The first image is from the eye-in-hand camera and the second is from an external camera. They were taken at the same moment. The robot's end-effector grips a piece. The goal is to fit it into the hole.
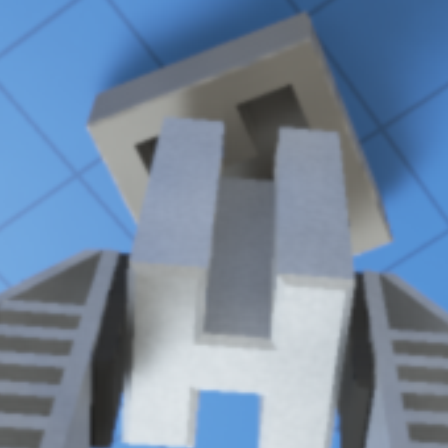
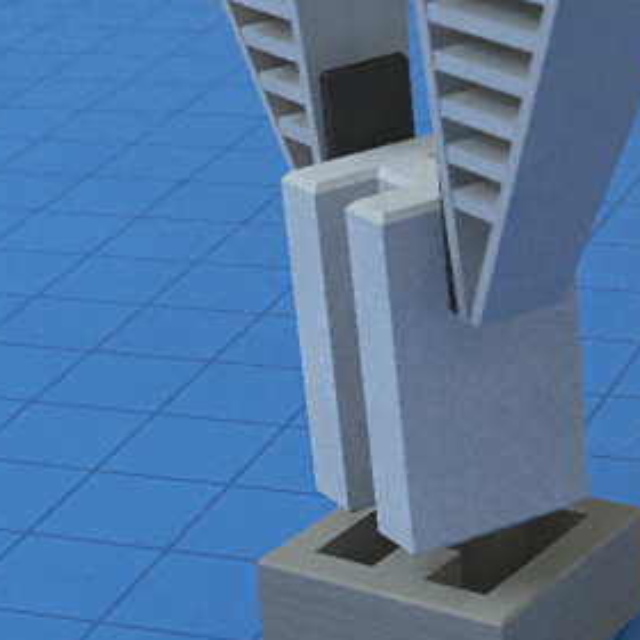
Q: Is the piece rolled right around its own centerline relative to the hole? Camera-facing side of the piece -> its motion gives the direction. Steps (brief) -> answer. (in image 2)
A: Across its tip, its midline runs from [371, 525] to [528, 474]
Matched to the hole, that would run from [400, 536] to [497, 464]
So it's rolled about 27° left
Answer: no
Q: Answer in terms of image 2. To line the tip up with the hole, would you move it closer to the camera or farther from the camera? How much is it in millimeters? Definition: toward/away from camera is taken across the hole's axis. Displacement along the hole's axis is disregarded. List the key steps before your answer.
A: Image 2: tip at [450, 500], hole at [452, 533]
Image 1: tip at [245, 199], hole at [244, 186]
Let g be the gap along the axis, d the offset away from image 2's camera, and s the offset to the right in image 2
s ≈ 0.0 mm
In image 2 it looks 3.5 mm out along the axis: 0.9 g + 0.44 d = 3.5
In image 1 it looks 0.0 mm across the axis (right is positive): -0.82 d + 0.57 s = 0.0
Solving: g = 3.9 mm, d = 0.0 mm
Answer: 0.0 mm
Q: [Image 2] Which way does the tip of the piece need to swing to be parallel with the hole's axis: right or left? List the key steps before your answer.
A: Tip at [450, 500]
30 mm back along its center line: [426, 224]
If it were straight, that would be at [439, 224]
The difference has a component of 13.7 px left
At about 10.29 px/mm, that's 13.7 / 10.29 = 1.3 mm
Its rear end leans asin(1.3 / 30) = 2° that way, so its tip points right
Answer: left
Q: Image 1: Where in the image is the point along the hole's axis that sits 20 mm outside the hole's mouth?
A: [245, 261]
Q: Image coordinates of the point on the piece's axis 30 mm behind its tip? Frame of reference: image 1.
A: [236, 335]
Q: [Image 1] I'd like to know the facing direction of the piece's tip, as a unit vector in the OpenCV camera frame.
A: [-0.03, -0.46, 0.89]
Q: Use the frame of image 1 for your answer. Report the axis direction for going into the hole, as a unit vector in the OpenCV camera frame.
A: [-0.06, -0.43, 0.90]
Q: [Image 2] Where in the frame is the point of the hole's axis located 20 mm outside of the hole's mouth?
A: [445, 355]
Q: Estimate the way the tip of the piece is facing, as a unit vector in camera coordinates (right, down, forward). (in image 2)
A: [0.14, 0.89, 0.43]
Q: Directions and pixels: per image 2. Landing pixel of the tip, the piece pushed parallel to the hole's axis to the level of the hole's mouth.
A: [452, 533]
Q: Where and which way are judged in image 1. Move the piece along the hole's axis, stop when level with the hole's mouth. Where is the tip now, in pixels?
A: [244, 186]
